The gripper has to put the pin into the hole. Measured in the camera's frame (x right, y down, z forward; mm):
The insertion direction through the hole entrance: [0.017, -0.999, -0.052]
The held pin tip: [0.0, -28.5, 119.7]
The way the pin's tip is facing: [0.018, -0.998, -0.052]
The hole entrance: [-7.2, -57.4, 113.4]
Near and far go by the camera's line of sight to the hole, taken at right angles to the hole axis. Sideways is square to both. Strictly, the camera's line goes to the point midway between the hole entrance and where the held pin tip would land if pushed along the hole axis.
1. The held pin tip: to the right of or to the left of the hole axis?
right
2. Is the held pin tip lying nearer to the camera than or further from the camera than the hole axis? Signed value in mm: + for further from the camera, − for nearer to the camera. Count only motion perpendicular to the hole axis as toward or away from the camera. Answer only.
4.4
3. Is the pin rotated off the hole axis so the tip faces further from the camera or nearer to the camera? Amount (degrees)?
0 degrees
